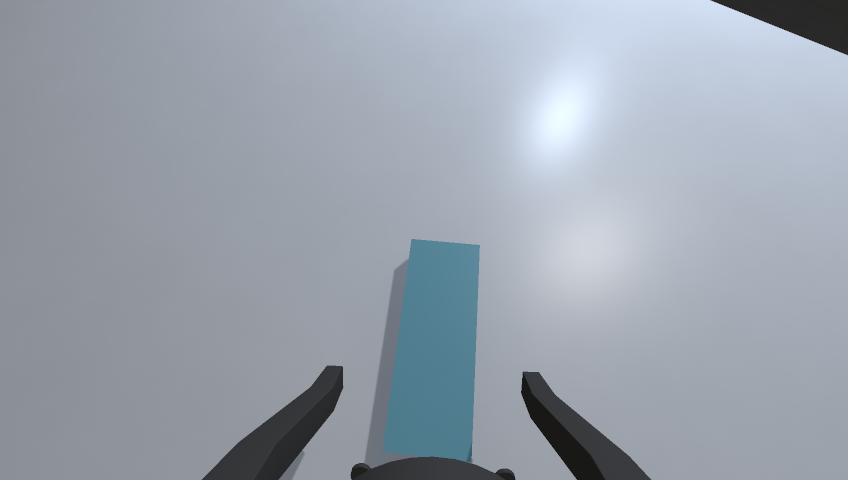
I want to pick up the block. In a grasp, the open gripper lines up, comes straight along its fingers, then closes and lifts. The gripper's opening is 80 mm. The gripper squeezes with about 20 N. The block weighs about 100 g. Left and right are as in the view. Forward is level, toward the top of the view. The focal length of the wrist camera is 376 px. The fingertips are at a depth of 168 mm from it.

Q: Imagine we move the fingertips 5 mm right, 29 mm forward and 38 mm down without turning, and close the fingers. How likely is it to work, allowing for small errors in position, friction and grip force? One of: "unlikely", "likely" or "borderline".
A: likely

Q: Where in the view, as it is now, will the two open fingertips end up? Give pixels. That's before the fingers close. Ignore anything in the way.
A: [370, 334] and [510, 338]

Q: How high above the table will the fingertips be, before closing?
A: 14 mm
